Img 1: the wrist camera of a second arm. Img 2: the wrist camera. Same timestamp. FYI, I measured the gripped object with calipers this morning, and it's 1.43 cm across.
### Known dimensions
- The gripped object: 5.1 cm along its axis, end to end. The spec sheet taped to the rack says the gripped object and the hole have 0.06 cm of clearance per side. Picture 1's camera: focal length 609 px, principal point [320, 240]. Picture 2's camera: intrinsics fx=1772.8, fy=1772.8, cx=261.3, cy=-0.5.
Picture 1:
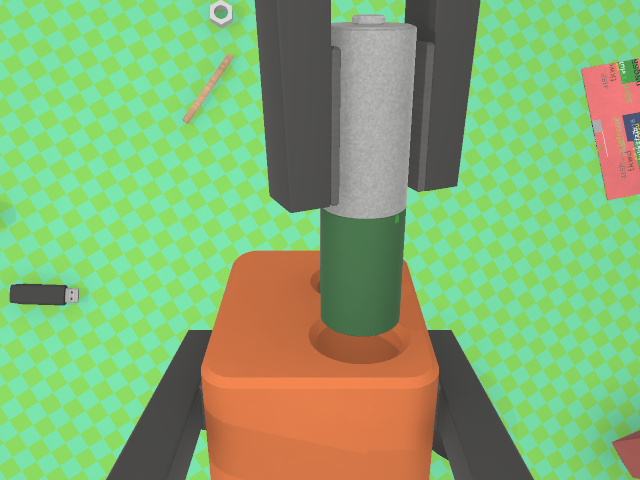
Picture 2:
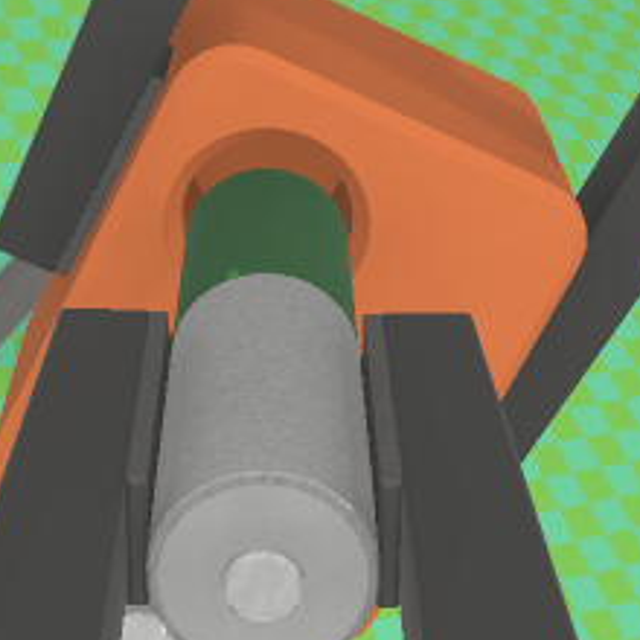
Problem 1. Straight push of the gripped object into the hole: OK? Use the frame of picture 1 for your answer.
Yes. It's lined up and straight, so slide it straight in.
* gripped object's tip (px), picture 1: [359, 316]
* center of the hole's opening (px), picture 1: [359, 334]
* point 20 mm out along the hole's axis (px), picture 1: [362, 234]
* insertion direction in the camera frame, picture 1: [0.00, 0.92, 0.39]
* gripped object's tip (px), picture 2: [266, 242]
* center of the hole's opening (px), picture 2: [266, 225]
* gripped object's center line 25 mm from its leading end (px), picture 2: [265, 379]
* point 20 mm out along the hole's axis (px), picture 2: [265, 326]
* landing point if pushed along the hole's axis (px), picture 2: [266, 225]
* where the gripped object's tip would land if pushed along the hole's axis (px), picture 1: [359, 334]
